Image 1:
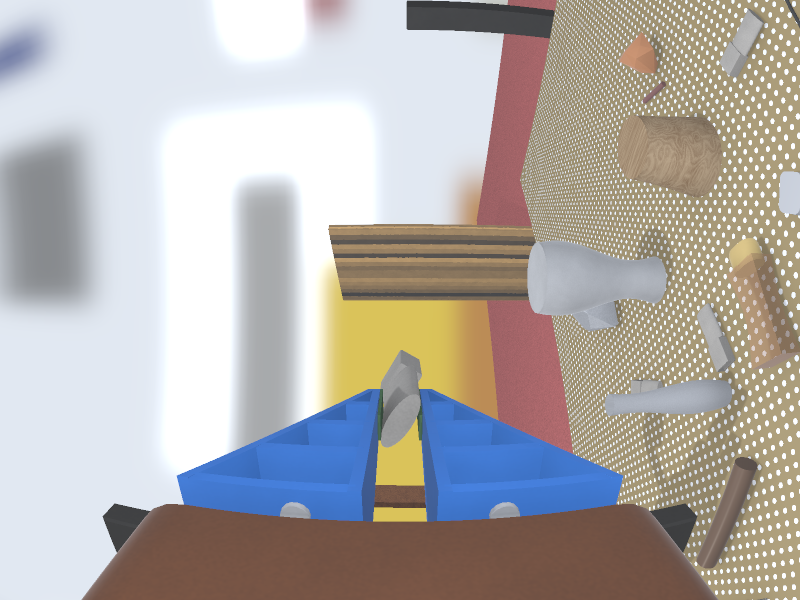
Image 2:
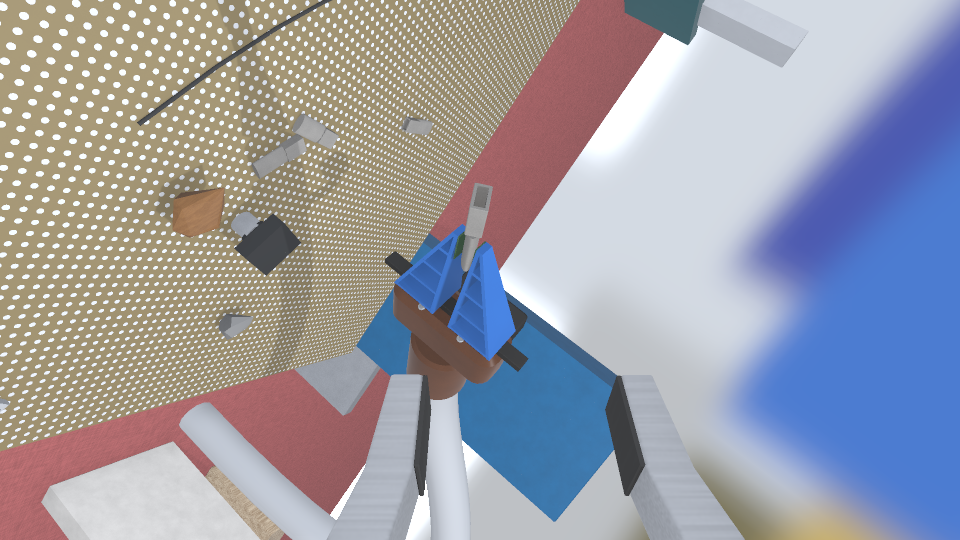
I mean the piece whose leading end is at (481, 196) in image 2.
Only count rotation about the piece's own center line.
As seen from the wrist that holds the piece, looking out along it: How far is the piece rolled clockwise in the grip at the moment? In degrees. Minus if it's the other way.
30
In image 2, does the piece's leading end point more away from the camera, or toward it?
Toward
